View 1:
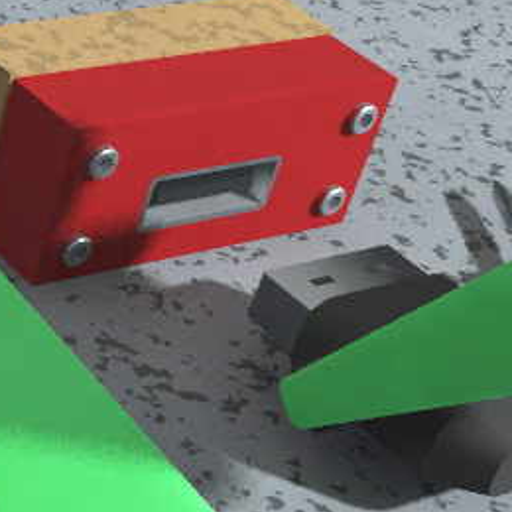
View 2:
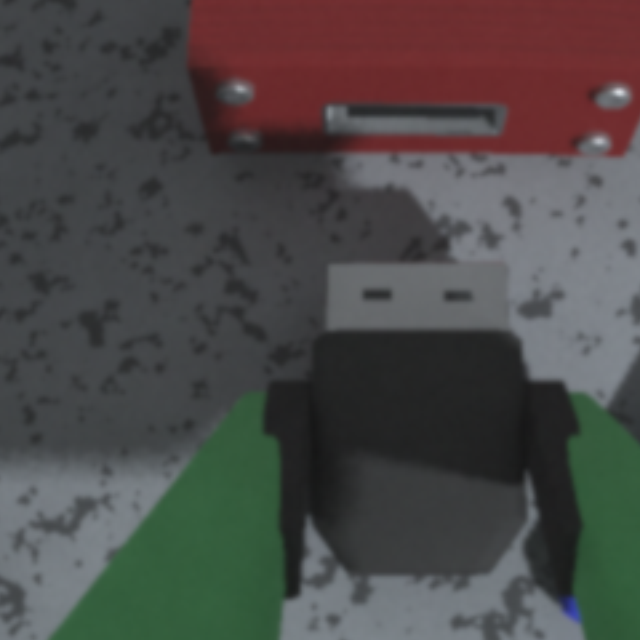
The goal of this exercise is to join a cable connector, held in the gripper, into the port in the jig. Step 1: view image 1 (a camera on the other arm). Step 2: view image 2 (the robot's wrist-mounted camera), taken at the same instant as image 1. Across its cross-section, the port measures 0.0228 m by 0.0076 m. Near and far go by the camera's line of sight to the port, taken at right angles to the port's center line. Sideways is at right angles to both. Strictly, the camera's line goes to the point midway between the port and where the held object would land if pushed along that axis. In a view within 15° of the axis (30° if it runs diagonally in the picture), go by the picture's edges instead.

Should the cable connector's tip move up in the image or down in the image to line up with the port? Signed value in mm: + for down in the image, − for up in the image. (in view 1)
0.0
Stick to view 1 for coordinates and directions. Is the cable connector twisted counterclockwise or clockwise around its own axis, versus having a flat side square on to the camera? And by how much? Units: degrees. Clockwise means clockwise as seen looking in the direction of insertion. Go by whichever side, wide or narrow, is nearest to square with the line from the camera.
counterclockwise, 35°
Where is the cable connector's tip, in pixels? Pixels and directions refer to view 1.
[317, 278]
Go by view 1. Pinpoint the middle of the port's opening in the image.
[210, 193]
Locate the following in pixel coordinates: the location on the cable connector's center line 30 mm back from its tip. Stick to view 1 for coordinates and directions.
[491, 417]
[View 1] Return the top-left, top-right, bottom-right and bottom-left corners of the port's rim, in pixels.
[155, 181], [277, 160], [261, 204], [140, 227]
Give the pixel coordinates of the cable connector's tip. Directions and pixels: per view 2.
[416, 272]
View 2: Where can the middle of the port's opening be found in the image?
[413, 119]
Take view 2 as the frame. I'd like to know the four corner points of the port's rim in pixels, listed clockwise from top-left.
[327, 106], [501, 107], [495, 133], [329, 131]
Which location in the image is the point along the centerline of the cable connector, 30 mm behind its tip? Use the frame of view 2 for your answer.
[418, 505]
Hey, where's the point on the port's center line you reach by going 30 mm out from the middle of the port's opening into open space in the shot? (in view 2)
[416, 332]
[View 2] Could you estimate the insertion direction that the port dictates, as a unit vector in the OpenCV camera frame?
[0.00, -0.97, 0.23]
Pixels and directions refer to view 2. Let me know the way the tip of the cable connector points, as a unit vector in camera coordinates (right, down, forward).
[0.00, -0.97, 0.23]
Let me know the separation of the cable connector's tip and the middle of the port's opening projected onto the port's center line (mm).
21.9 mm
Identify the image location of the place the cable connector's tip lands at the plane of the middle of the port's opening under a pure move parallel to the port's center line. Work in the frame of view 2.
[414, 119]
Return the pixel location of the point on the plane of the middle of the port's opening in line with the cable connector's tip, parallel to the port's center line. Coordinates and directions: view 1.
[210, 193]
